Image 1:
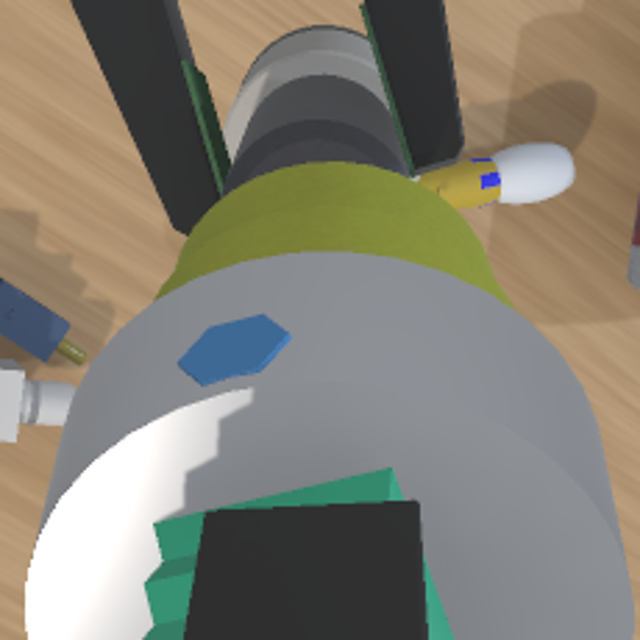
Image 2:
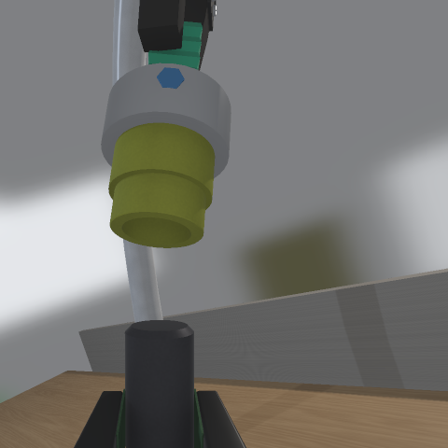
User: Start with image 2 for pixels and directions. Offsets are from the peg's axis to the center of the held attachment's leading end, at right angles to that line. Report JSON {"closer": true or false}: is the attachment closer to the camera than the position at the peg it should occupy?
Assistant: {"closer": false}

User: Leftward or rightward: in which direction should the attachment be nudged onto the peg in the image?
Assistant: Rightward

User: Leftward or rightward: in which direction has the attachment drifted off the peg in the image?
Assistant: Leftward

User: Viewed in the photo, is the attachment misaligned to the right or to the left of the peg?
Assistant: Left

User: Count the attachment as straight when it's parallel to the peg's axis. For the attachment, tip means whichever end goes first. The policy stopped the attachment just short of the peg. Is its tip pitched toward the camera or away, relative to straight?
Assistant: Its tip is pitched toward the camera.

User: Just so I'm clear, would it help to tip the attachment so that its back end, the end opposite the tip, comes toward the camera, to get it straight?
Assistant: Yes

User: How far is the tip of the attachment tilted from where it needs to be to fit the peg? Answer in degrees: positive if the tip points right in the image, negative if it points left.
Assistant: -5.9°

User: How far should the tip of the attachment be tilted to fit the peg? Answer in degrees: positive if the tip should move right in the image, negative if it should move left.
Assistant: +5.9°

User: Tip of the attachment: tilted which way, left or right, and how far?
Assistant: 5.9° to the left
